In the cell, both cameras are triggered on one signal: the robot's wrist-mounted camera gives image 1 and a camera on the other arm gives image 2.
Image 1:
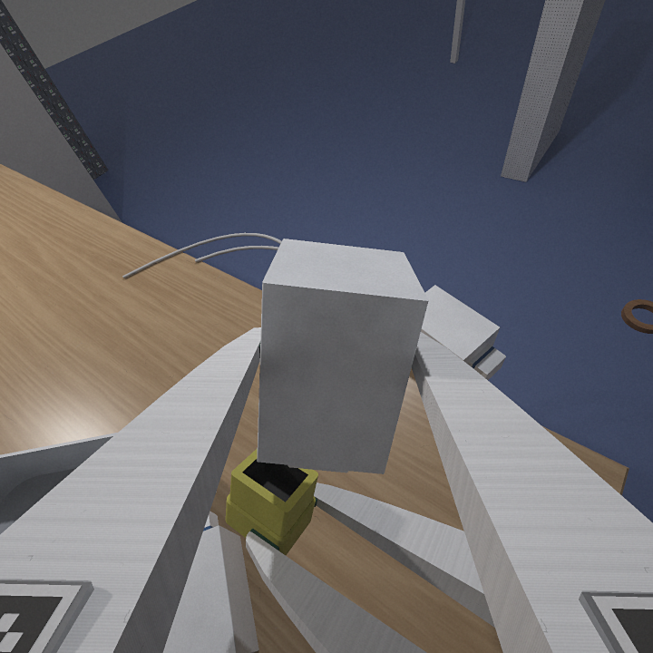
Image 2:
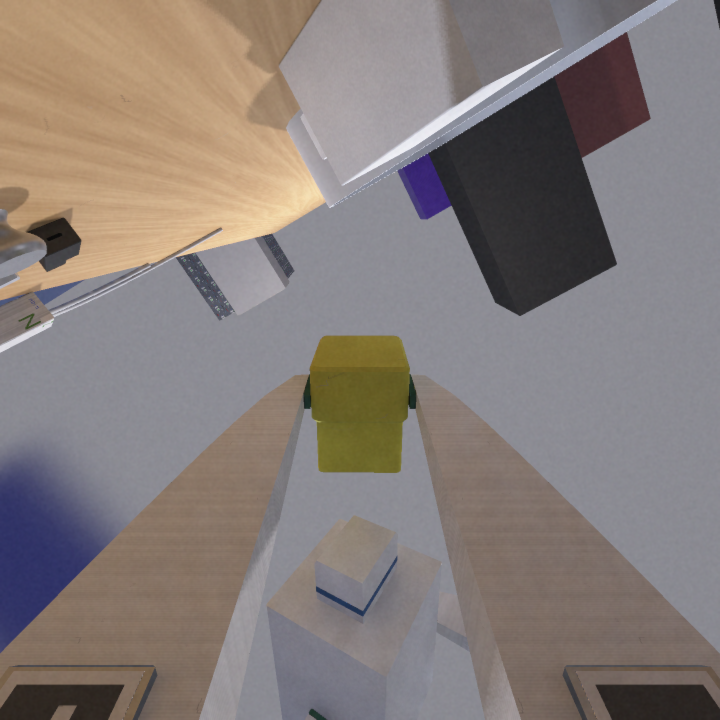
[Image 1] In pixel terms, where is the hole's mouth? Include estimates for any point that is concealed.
(275, 473)
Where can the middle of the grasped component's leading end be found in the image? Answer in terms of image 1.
(319, 454)
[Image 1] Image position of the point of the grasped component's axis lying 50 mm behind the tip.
(332, 357)
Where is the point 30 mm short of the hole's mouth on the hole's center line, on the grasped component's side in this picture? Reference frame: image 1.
(282, 428)
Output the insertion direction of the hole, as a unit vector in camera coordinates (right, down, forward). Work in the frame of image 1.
[-0.16, 0.86, 0.48]
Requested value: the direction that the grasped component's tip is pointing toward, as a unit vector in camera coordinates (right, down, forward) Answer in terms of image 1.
[-0.11, 0.88, 0.47]
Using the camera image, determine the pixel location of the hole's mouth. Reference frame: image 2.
(360, 445)
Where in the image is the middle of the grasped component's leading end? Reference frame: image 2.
(357, 545)
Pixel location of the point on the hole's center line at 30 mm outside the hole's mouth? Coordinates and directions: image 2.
(360, 513)
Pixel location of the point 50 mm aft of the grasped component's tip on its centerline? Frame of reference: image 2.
(359, 644)
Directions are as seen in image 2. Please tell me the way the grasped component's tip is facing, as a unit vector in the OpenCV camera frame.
[-0.01, -0.93, -0.38]
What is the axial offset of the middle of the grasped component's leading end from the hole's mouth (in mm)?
27 mm
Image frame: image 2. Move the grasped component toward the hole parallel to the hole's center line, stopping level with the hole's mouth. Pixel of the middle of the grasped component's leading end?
(357, 477)
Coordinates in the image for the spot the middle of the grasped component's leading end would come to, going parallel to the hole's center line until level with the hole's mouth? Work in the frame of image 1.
(310, 494)
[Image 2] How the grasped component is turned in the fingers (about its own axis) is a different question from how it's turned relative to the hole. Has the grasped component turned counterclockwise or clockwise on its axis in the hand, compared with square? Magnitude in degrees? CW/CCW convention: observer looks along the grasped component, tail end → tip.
0 degrees
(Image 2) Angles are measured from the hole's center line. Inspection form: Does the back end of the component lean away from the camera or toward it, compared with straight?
The back end leans 3° away from the camera.
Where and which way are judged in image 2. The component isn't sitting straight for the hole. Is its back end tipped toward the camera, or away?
Away
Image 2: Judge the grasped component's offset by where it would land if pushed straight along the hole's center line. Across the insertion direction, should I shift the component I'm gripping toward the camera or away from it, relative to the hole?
I should shift it away from the camera.
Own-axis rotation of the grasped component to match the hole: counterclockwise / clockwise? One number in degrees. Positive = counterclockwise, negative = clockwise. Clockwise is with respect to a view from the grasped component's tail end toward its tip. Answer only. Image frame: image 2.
-30
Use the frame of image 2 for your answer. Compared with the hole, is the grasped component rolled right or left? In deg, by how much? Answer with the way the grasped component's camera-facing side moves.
left, 30 degrees
